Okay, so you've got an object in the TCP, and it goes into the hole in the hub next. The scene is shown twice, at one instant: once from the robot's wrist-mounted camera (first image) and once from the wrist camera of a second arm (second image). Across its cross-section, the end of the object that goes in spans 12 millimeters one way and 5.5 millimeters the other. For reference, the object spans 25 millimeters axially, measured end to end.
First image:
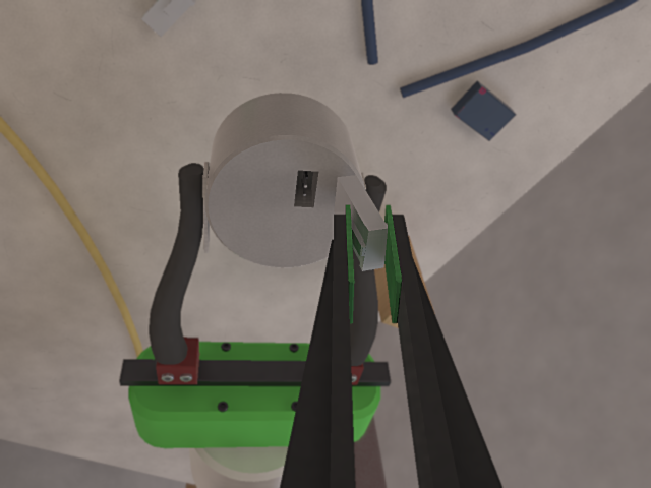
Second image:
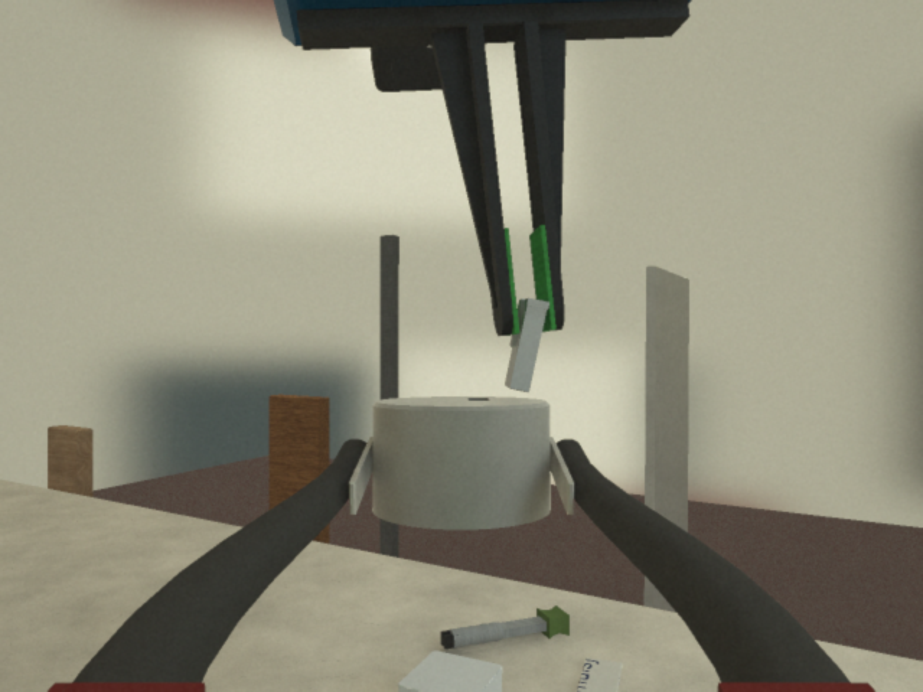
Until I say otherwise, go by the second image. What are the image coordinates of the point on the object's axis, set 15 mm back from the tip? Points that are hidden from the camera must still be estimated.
(527, 337)
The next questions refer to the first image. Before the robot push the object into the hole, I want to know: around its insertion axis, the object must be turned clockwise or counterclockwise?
Clockwise
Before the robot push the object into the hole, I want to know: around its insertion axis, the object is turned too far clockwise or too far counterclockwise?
Too far counterclockwise
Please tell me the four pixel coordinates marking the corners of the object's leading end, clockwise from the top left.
(337, 176), (355, 174), (351, 208), (333, 211)
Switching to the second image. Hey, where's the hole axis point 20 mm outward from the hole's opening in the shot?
(478, 328)
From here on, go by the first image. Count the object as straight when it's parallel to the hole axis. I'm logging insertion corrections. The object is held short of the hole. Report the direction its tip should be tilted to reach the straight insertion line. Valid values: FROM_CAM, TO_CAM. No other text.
FROM_CAM
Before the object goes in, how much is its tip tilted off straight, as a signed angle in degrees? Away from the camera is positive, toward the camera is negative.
-4°
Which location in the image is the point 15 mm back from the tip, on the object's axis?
(362, 225)
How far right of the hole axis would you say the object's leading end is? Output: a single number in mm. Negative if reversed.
+10.7
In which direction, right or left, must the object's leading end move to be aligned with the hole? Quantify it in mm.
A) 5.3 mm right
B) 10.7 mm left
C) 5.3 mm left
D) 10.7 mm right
B
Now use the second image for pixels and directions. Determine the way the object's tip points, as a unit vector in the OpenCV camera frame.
[-0.21, 0.98, 0.00]
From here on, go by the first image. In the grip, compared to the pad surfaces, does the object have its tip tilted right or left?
left
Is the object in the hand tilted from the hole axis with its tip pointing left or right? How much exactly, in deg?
11° left
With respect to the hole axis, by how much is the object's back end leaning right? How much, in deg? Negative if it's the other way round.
+11
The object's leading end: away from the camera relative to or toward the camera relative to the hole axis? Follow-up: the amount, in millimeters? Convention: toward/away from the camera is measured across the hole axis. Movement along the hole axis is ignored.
1.6 mm away
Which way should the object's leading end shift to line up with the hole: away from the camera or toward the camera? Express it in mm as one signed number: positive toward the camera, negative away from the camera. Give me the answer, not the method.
+1.6
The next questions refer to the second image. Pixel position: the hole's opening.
(478, 399)
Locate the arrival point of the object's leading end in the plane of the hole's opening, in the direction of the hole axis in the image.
(516, 398)
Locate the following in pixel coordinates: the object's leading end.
(516, 389)
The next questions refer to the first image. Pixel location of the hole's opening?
(306, 189)
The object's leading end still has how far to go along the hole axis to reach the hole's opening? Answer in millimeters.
2.7 mm
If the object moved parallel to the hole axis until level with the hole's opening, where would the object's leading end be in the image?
(343, 187)
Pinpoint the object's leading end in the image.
(344, 193)
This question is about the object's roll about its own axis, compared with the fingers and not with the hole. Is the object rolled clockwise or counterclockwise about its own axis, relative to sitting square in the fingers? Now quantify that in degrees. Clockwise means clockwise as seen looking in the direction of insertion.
5° clockwise
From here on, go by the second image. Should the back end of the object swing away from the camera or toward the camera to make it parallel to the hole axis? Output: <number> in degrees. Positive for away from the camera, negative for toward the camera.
+1
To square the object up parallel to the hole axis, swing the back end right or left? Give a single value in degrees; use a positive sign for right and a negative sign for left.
-12
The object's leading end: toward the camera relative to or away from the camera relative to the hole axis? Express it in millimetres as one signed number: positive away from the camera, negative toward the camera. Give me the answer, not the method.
+1.9
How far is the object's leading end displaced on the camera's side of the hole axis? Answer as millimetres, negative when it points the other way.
-1.9
